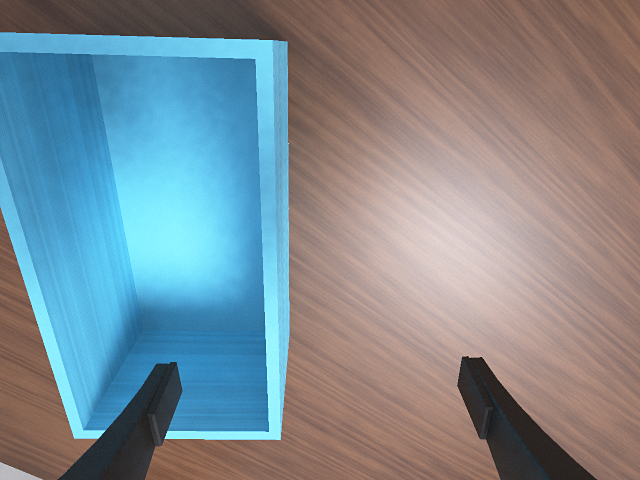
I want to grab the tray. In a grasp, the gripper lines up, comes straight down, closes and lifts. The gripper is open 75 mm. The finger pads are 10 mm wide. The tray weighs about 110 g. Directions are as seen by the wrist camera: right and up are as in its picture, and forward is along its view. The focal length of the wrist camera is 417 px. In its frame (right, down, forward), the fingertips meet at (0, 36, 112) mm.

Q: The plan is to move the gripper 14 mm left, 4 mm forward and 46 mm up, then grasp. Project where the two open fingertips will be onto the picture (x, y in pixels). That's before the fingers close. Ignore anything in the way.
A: (135, 206) and (404, 201)

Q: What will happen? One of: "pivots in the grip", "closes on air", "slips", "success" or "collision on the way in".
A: success

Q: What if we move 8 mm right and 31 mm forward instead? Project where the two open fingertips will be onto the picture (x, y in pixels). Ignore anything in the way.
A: (233, 347) and (451, 342)

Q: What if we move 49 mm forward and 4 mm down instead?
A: (223, 344) and (416, 340)
